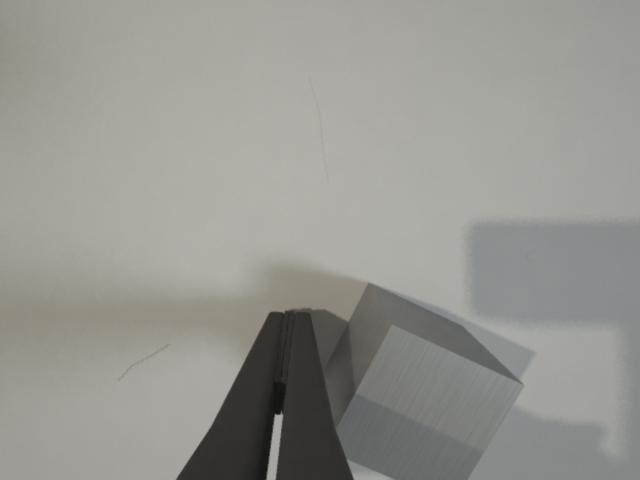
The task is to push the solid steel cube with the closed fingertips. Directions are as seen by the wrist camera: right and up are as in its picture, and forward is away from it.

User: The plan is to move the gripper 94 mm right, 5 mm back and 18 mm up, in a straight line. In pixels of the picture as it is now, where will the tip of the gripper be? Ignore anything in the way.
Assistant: (566, 275)

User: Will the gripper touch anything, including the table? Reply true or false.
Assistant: true
